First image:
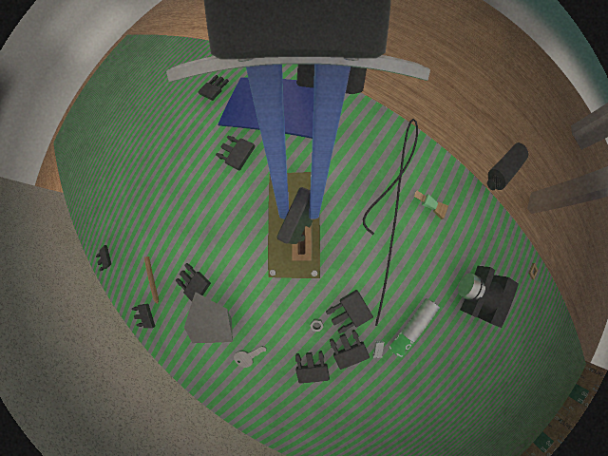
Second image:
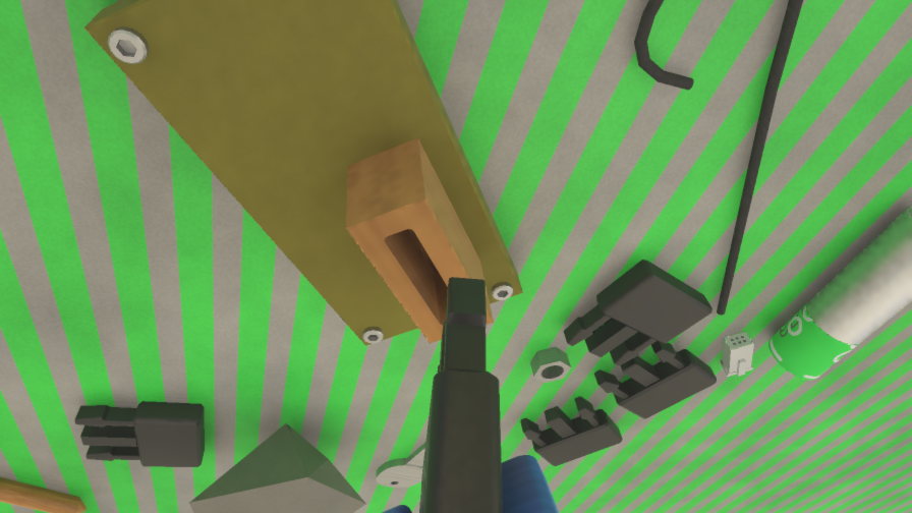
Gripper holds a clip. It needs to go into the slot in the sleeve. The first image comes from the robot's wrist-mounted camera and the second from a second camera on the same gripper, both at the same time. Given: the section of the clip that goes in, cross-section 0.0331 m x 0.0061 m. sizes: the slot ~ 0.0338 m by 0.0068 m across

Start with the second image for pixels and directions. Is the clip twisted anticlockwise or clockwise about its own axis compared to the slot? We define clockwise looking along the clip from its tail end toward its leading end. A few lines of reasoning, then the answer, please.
Across its leading end, its midline runs from [442, 330] to [475, 332]
Matched to the slot, that would run from [443, 334] to [474, 328]
So it's rolled about 26° clockwise
Answer: Clockwise
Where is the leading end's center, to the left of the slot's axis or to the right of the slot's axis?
Right
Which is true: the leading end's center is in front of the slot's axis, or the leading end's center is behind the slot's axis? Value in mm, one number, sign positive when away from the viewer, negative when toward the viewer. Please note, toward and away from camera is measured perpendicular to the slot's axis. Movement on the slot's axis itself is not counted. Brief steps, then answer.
Leading end at [458, 331], slot at [427, 281]
Gap along the axis ≈ 24.4 mm
Pushed straight in, it lands at [444, 241]
Its miss has a component of 37.3 px toward the viewer
Scale that way ≈ 3.14 px/mm
Offset = 37.3 / 3.14 = 11.9 mm
Answer: -11.9
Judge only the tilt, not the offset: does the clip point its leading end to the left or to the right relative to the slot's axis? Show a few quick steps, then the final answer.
Leading end at [458, 331]
30 mm back along its center line: [453, 500]
If it were straight, that would be at [484, 496]
The difference has a component of 31.4 px to the left
At about 6.91 px/mm, that's 31.4 / 6.91 = 4.5 mm
Its tail end leans asin(4.5 / 30) = 9° that way, so its leading end points to the right
Answer: Right
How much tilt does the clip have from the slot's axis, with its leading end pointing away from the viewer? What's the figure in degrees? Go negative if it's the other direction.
-1
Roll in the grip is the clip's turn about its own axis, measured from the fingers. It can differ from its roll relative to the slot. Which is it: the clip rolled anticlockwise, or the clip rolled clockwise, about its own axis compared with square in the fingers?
Clockwise
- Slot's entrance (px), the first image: [301, 236]
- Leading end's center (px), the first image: [308, 222]
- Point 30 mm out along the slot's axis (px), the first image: [297, 234]
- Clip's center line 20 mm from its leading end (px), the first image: [302, 219]
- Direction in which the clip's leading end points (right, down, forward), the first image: [0.28, 0.11, 0.95]
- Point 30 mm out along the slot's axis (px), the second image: [440, 395]
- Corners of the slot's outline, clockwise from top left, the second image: [382, 238], [411, 227], [466, 317], [441, 326]
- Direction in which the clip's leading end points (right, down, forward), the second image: [0.03, -0.72, 0.70]
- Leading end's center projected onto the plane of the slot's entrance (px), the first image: [310, 225]
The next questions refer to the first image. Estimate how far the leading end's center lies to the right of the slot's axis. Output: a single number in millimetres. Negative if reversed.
8.2
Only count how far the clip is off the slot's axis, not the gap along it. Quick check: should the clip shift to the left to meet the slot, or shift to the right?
It should shift to the left.
